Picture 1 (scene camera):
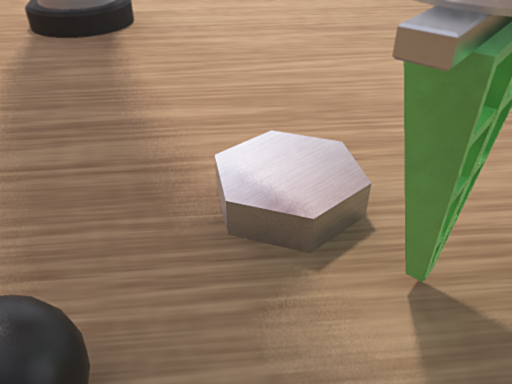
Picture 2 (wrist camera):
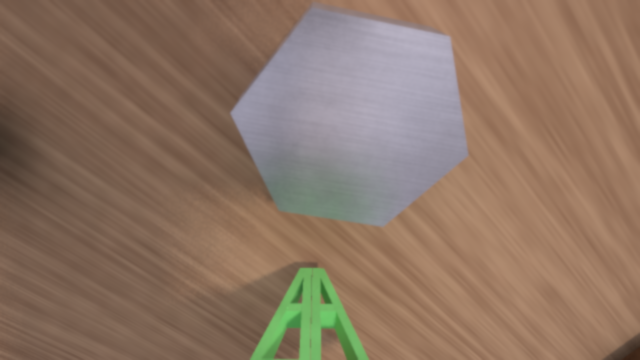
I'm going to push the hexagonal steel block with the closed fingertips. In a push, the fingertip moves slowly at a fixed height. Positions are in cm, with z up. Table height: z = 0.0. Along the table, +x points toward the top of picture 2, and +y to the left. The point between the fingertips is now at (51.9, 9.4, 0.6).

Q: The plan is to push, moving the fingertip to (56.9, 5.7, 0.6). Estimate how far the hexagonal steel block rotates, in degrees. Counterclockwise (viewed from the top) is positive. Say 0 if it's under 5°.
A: 35
